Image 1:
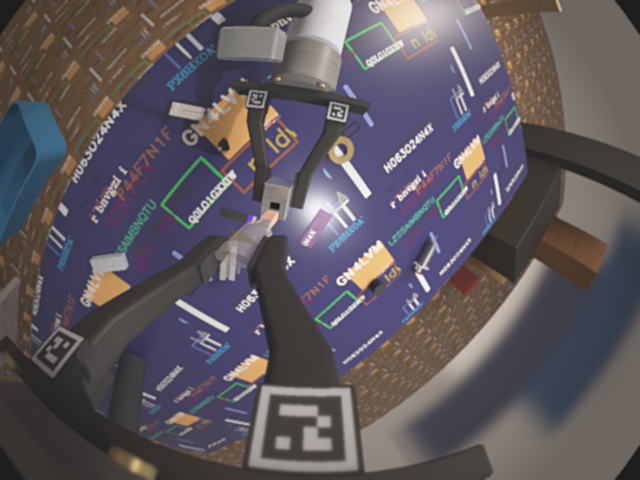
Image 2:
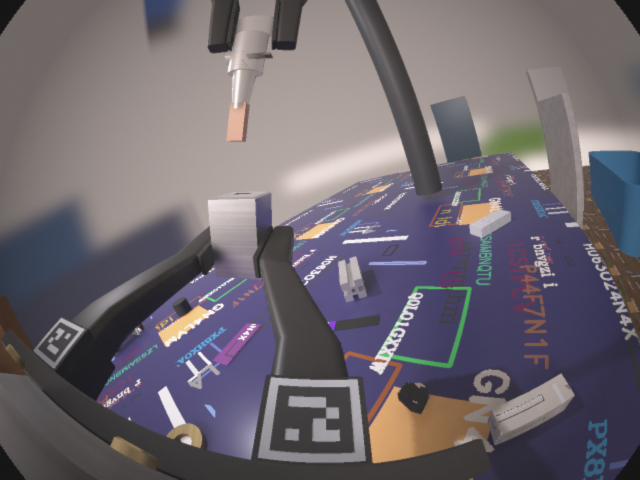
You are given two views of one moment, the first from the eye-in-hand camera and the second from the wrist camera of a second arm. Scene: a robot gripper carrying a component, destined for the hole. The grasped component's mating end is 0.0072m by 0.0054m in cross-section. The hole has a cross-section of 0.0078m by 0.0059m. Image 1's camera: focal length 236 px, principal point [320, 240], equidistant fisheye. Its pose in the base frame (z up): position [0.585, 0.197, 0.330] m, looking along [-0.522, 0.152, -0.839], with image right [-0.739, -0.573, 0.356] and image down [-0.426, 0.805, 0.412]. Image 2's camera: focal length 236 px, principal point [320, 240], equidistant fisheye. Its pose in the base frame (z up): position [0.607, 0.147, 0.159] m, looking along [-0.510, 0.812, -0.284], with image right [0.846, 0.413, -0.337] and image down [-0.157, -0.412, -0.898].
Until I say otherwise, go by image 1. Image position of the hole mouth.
[274, 206]

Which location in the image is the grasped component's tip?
[272, 215]

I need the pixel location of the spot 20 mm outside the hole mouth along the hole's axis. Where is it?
[269, 213]

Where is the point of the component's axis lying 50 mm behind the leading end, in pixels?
[245, 245]

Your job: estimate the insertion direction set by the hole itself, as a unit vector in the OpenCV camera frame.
[0.00, -0.40, 0.92]

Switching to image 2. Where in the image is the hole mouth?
[242, 193]

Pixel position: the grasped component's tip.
[236, 141]

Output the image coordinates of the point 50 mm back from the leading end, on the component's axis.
[250, 42]

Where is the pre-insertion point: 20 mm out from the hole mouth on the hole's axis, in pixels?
[242, 148]

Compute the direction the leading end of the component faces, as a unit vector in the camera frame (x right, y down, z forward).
[-0.09, 0.96, 0.28]

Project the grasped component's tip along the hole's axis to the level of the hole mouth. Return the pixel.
[236, 193]

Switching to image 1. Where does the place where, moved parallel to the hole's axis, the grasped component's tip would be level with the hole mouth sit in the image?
[278, 205]

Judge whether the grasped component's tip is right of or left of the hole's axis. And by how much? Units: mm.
Right, 3 mm

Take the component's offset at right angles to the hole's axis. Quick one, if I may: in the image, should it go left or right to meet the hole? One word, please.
left

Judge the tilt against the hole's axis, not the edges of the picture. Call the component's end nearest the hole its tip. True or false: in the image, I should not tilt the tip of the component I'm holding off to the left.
False

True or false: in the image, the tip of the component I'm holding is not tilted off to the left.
True

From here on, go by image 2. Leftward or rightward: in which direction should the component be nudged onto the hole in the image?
Rightward

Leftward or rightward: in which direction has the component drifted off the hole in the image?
Leftward
